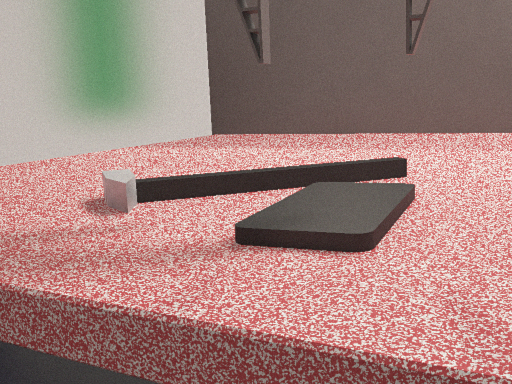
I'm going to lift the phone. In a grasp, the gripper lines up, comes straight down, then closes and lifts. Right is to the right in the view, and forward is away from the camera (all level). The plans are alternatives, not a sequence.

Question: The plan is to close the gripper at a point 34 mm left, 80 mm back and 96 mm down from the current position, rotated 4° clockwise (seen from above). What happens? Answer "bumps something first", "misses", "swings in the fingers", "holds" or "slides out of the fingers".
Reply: slides out of the fingers

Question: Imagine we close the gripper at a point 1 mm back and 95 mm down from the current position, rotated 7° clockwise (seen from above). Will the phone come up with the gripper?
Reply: Yes

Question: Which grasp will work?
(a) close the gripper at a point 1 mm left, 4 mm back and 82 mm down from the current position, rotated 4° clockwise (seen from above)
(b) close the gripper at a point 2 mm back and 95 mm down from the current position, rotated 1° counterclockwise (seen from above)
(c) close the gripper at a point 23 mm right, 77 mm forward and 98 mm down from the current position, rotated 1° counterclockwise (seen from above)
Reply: (b)

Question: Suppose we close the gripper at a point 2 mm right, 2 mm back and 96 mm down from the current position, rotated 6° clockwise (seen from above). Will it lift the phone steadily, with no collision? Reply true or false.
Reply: true

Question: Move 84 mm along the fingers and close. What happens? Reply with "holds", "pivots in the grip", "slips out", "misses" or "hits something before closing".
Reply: misses

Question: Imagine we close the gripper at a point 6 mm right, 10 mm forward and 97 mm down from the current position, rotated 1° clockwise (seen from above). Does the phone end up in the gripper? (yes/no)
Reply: yes

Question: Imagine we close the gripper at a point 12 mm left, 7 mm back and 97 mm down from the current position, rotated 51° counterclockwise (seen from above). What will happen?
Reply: A finger hits the phone on the way in.

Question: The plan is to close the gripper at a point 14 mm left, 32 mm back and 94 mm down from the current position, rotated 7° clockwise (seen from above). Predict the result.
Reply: It's held firmly, and lifts cleanly.

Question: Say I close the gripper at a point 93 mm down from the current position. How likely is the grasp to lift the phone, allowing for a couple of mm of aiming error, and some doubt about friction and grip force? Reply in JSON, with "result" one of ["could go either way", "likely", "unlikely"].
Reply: {"result": "could go either way"}

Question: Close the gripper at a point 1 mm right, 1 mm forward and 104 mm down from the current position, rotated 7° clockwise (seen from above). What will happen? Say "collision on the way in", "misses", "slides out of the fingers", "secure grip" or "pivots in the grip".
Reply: collision on the way in
